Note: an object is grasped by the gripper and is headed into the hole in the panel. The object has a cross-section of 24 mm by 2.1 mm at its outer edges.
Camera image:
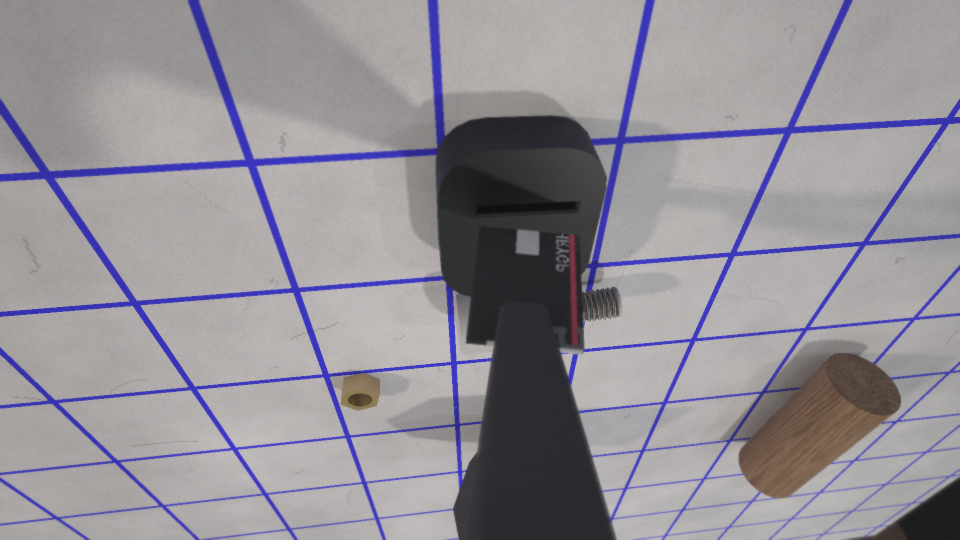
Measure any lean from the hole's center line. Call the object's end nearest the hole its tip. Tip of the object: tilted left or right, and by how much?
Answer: Right by 12°

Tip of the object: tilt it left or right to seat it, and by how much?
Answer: Left by 12°

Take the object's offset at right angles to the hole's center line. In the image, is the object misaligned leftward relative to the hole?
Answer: Yes

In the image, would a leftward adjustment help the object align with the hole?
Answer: No

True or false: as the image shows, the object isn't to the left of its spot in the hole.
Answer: False

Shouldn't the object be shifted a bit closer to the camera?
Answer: Yes

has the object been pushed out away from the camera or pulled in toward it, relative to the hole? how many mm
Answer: pushed out away from the camera, 2.4 mm
